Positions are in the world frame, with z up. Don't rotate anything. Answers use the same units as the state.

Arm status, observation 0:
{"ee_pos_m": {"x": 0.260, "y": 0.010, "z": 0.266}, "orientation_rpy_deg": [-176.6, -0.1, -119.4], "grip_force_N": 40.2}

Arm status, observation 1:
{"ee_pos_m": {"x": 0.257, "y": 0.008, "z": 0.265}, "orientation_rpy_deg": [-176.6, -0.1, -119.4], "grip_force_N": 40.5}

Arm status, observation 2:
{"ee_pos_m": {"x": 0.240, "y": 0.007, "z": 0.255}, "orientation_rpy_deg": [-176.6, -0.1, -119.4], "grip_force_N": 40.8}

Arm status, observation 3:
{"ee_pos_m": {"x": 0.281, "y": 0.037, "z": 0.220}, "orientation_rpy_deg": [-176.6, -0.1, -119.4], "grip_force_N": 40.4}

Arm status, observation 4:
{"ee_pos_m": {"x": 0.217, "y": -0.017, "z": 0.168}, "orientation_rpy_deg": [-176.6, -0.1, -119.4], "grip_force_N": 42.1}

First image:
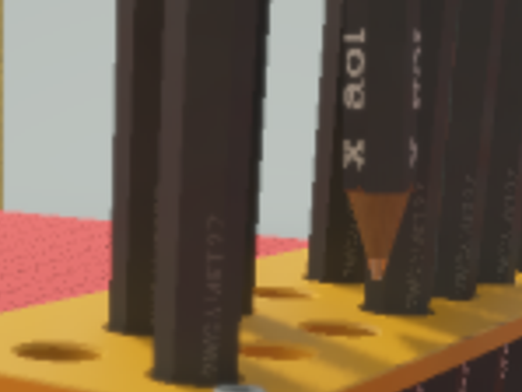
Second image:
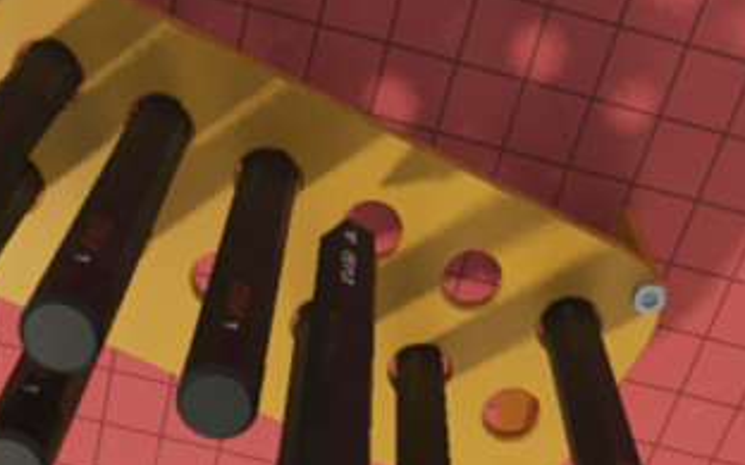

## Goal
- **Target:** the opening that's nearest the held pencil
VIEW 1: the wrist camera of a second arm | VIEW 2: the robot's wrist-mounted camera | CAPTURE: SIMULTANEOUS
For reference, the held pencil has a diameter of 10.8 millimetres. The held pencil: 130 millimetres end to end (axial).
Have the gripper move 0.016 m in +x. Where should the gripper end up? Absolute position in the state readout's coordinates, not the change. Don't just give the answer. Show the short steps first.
Now at {"x": 0.217, "y": -0.017, "z": 0.168}
Move by {"x": 0.016, "y": 0.000, "z": 0.000}
x: 0.217 + 0.016 = 0.233
y: -0.017 + 0.000 = -0.017
z: 0.168 + 0.000 = 0.168
Final answer: {"x": 0.233, "y": -0.017, "z": 0.168}

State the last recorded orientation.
[-176.6, -0.1, -119.4]

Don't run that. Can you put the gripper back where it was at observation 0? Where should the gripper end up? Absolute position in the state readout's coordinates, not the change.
{"x": 0.260, "y": 0.010, "z": 0.266}
